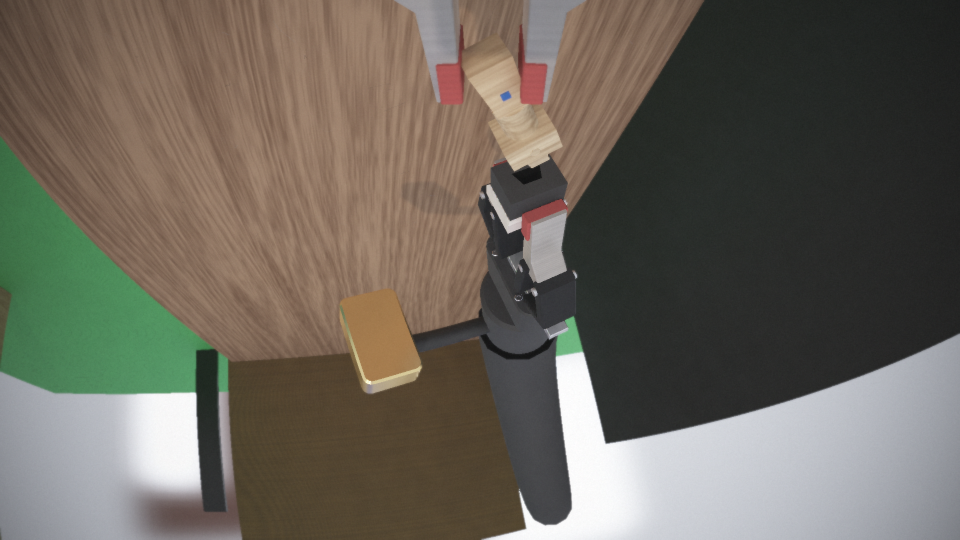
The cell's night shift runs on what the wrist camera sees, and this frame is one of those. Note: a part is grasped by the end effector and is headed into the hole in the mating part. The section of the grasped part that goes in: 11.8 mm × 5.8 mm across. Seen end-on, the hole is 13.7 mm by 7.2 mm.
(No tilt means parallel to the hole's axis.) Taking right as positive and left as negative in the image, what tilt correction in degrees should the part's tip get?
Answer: -17°
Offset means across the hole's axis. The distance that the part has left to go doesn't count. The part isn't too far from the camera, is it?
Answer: No, it isn't.
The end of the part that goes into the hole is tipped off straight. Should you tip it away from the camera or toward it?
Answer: toward
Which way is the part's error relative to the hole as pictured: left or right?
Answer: Right
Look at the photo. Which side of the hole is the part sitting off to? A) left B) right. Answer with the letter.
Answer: B
